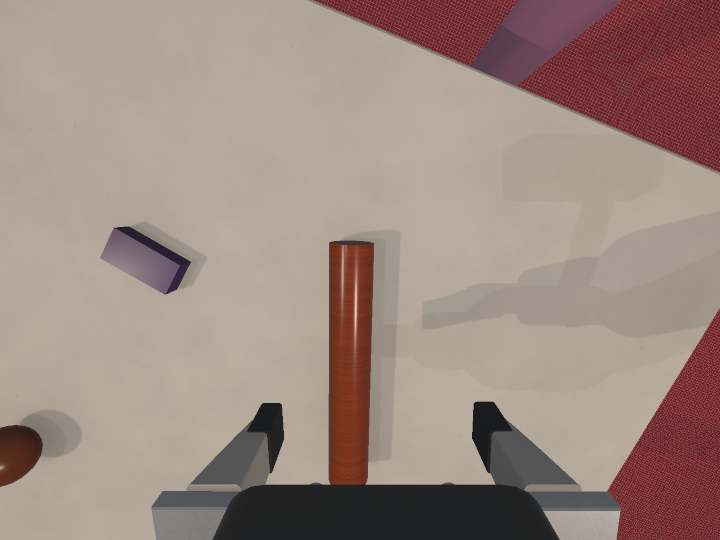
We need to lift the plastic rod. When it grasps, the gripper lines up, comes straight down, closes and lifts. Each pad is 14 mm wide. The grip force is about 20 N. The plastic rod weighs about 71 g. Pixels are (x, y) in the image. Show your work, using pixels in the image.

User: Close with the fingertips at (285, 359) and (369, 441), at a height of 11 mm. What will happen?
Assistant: Way in: a finger hits the plastic rod at (360, 461).
Answer: A finger hits the plastic rod on the way in.
